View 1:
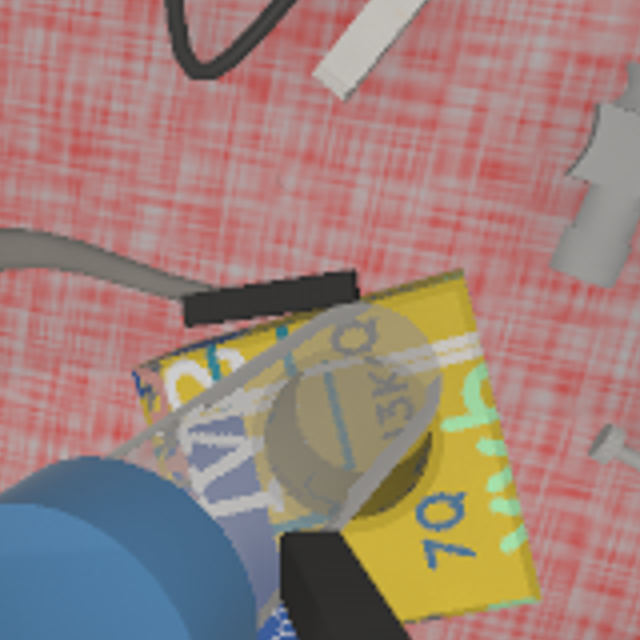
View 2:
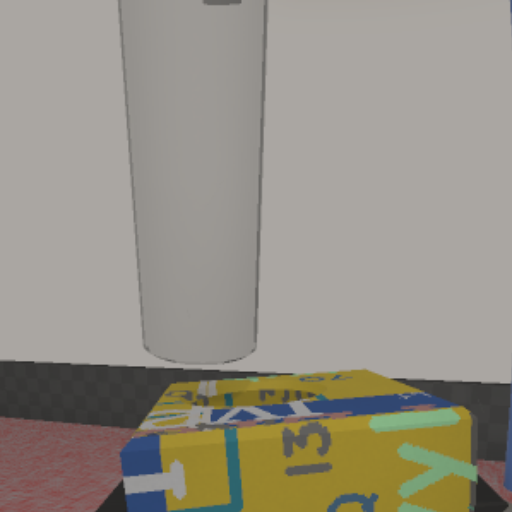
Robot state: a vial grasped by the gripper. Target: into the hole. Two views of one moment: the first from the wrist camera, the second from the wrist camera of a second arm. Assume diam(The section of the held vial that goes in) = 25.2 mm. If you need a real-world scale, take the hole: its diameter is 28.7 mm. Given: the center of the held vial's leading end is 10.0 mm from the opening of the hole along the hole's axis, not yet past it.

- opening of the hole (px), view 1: (345, 442)
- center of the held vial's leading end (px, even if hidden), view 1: (363, 378)
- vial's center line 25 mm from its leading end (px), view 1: (311, 425)
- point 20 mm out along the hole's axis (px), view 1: (332, 465)
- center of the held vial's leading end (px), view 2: (201, 347)
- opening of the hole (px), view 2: (254, 391)
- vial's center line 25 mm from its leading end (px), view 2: (199, 232)
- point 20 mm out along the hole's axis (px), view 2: (247, 300)
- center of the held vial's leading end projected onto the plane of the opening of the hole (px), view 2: (205, 390)
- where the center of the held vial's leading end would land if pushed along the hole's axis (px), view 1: (368, 371)
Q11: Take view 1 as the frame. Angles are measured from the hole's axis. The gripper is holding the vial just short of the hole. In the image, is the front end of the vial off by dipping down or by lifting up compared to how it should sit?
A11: up
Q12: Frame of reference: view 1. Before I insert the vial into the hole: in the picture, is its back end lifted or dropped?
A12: Dropped
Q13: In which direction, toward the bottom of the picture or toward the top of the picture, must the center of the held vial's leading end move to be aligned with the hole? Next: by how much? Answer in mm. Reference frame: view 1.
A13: 12.4 mm down
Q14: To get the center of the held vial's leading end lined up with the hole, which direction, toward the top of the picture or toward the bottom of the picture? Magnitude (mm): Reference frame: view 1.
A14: 12.4 mm down
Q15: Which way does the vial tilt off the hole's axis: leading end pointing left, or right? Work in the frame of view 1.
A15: right
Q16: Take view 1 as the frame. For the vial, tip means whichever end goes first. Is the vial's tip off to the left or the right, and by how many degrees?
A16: The right, 12°
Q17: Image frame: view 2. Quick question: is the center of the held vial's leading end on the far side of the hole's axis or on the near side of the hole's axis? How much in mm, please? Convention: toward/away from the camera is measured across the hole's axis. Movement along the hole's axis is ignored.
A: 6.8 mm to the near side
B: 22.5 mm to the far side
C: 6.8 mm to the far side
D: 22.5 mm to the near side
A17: C
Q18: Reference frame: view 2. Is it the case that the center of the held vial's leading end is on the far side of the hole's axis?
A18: yes
